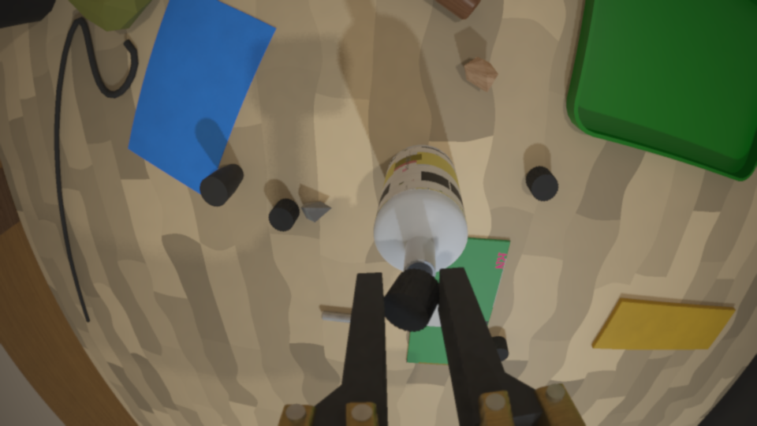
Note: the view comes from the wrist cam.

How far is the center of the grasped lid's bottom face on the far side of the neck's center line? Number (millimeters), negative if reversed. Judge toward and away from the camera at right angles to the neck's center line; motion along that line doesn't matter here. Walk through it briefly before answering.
Leading end at (419, 288), neck at (419, 273)
Gap along the axis ≈ 9.1 mm
Pushed straight on, it lands at (419, 273)
Its miss has a component of 0.1 px farther from the camera
Scale that way ≈ 2.05 px/mm
Offset = 0.1 / 2.05 = 0.0 mm
Answer: 0.0
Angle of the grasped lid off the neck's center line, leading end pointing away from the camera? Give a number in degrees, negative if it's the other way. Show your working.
Leading end at (419, 288)
10 mm back along its center line: (409, 305)
If it were straight, that would be at (418, 305)
The difference has a component of 0.5 px farther from the camera
At about 2.12 px/mm, that's 0.5 / 2.12 = 0.2 mm
Its rear end leans asin(0.2 / 10) = 1° that way, so its leading end points closer to the camera
Answer: -1
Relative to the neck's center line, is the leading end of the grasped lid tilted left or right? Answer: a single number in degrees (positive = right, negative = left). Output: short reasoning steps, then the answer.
Leading end at (419, 288)
10 mm back along its center line: (409, 305)
If it were straight, that would be at (418, 305)
The difference has a component of 9.4 px left
At about 2.86 px/mm, that's 9.4 / 2.86 = 3.3 mm
Its rear end leans asin(3.3 / 10) = 19° that way, so its leading end points right
Answer: +19
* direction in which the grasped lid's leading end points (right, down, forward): [0.42, -0.45, 0.78]
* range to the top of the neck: 14.5 cm
